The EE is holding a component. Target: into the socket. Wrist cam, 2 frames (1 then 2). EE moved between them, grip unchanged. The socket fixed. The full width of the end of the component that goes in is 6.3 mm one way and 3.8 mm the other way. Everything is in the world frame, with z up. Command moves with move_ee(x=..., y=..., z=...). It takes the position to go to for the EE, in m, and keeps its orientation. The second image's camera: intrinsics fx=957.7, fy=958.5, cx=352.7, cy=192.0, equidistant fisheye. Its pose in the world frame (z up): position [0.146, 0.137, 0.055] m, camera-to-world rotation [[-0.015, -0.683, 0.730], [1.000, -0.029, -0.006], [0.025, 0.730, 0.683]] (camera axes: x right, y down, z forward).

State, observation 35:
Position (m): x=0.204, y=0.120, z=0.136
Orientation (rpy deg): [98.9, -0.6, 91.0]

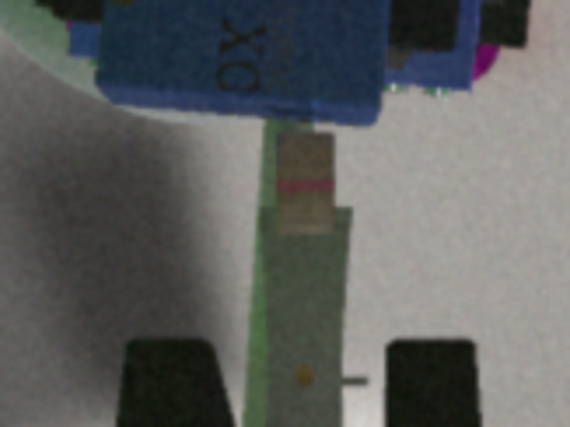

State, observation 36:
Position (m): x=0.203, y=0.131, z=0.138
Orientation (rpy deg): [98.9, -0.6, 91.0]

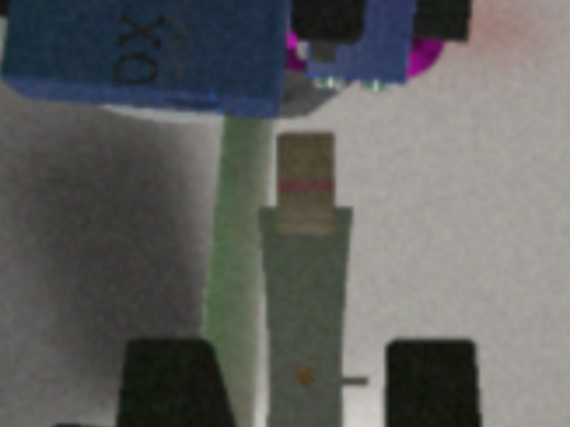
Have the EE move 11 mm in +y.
move_ee(x=0.203, y=0.142, z=0.138)

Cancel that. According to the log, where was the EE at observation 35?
x=0.204, y=0.120, z=0.136

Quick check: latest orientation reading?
[98.9, -0.6, 91.0]
